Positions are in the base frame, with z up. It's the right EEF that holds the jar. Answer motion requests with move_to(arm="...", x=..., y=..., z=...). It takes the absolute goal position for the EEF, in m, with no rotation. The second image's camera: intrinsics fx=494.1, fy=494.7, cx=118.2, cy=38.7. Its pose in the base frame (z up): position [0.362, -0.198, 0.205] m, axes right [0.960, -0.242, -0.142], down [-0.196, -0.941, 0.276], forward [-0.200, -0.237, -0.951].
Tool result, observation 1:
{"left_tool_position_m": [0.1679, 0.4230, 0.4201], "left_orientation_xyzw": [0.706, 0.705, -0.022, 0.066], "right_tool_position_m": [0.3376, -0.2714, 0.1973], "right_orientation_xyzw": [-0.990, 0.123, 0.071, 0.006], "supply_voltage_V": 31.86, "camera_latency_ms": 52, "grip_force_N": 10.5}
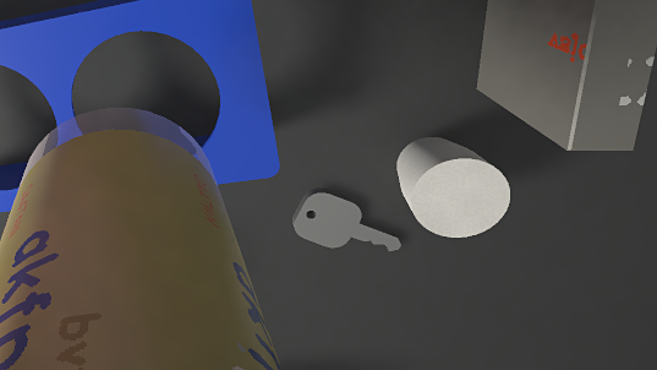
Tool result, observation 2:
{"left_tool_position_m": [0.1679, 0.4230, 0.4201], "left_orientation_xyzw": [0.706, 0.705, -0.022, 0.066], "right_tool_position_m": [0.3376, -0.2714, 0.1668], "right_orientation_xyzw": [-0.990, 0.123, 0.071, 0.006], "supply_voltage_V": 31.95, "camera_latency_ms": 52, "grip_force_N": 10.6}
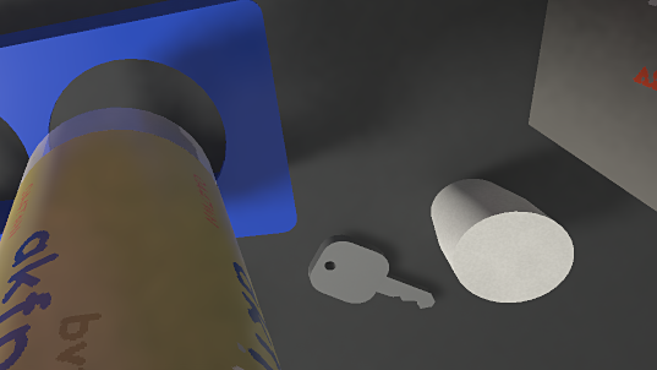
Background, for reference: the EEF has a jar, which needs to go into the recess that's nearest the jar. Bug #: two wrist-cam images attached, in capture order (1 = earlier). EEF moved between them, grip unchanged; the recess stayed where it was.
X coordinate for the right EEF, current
0.3376
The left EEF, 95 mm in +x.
move_to(arm="left", x=0.2629, y=0.4230, z=0.4201)
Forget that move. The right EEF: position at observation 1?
[0.3376, -0.2714, 0.1973]
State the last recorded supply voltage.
31.95 V
